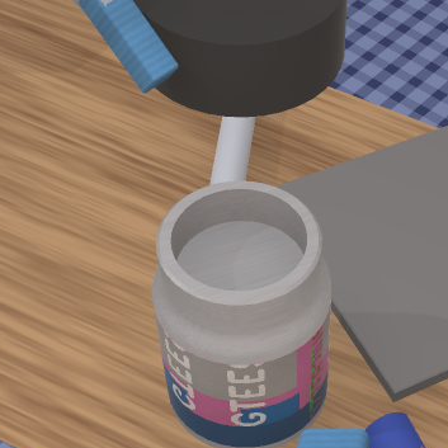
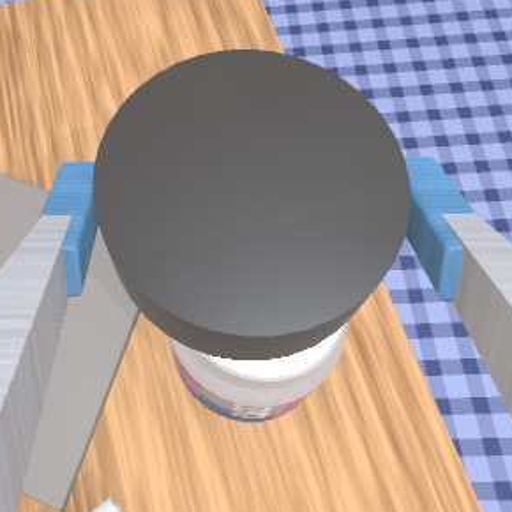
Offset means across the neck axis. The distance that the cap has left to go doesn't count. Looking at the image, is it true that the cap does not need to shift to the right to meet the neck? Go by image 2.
No
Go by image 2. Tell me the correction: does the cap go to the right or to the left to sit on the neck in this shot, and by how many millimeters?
To the right, 7.6 millimeters
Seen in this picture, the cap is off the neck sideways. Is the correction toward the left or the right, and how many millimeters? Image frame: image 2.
Toward the right, 7.6 mm
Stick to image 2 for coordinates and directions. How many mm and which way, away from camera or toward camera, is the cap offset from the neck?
6.3 mm toward the camera.
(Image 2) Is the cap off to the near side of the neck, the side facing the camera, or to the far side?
near
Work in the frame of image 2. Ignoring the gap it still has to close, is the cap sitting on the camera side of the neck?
Yes
